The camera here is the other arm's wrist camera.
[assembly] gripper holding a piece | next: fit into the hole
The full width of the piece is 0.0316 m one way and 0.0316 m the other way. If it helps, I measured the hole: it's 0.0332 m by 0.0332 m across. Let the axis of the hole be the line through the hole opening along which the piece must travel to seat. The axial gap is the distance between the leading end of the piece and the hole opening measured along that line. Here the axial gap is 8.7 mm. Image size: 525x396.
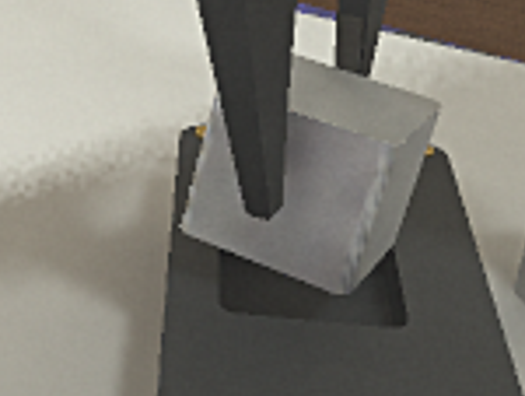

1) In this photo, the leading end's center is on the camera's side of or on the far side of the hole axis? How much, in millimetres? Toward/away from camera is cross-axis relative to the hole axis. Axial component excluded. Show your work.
Leading end at x=290, y=235, hole at x=308, y=269
Gap along the axis ≈ 8.7 mm
Pushed straight in, it lands at x=283, y=275
Its miss has a component of 10.2 px towards the camera
Scale that way ≈ 2.88 px/mm
Offset = 10.2 / 2.88 = 3.5 mm
Answer: 3.5 mm to the camera's side

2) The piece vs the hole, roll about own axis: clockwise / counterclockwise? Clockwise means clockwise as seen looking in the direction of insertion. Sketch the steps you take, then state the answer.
Across its leading end, its midline runs from x=211, y=204 to x=373, y=267
Matched to the hole, that would run from x=204, y=217 to x=376, y=253
So it's rolled about 24° clockwise
Answer: clockwise

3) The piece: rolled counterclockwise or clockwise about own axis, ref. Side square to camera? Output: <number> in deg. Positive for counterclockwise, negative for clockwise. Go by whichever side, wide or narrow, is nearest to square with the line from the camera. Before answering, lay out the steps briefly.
Across its leading end, its midline runs from x=211, y=204 to x=373, y=267
Square to the camera, that would run from x=205, y=211 to x=376, y=260
So it's rolled about 14° clockwise
Answer: -14

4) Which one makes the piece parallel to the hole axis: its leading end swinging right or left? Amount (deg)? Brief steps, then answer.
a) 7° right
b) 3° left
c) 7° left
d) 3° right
Leading end at x=290, y=235
20 mm back along its center line: x=321, y=133
If it were straight, that would be at x=305, y=136
The difference has a component of 14.4 px right
At about 5.92 px/mm, that's 14.4 / 5.92 = 2.4 mm
Its rear end leans asin(2.4 / 20) = 7° that way, so its leading end points left
Answer: a

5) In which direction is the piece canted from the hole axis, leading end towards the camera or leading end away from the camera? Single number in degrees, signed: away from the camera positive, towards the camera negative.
-7
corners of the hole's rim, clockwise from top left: x=220, y=216, x=390, y=231, x=410, y=329, x=218, y=311
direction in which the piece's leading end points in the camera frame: [-0.17, 0.87, 0.46]
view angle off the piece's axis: 67°
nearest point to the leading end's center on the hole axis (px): x=315, y=229
